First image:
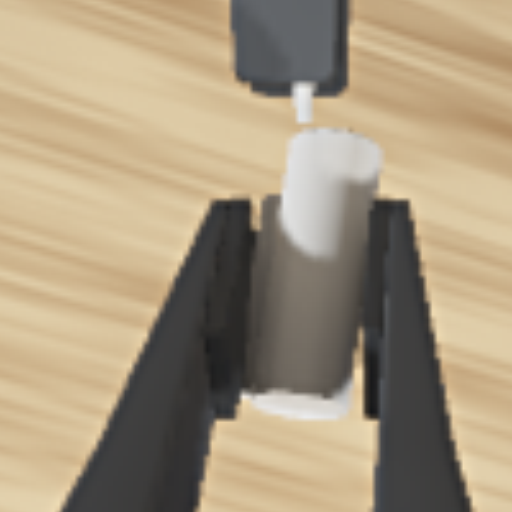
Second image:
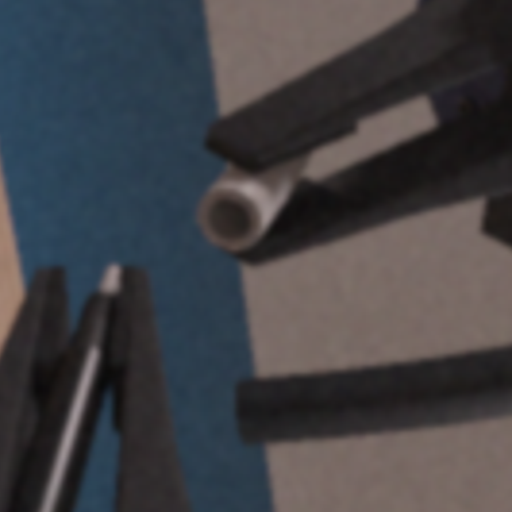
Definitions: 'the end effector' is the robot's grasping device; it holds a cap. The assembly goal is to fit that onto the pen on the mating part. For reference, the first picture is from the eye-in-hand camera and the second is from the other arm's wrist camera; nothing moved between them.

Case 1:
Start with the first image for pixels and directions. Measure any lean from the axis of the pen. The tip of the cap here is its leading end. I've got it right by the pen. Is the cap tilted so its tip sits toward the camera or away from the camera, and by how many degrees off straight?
Tip away from the camera, 13°

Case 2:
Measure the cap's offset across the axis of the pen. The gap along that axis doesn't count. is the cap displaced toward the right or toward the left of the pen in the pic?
toward the right

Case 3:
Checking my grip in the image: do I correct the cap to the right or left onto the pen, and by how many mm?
Left, 4.0 mm

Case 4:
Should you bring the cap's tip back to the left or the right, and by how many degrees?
The left, 7°

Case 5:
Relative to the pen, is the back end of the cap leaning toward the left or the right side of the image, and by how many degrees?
Toward the left side, 7 degrees

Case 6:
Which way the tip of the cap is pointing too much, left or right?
It points too much to the right.

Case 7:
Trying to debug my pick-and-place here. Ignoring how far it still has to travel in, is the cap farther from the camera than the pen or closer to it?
Closer

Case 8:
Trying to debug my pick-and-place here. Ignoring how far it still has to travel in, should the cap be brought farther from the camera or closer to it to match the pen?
Farther
